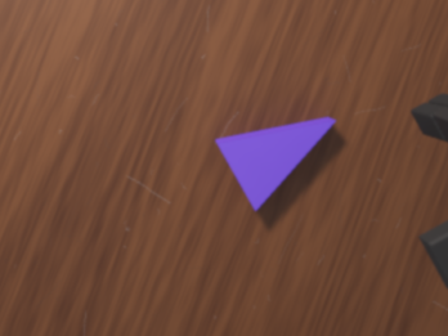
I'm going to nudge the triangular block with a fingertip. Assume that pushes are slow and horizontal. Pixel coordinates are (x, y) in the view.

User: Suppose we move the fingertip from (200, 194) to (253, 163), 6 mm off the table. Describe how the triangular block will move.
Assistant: It slides along with almost no turn.
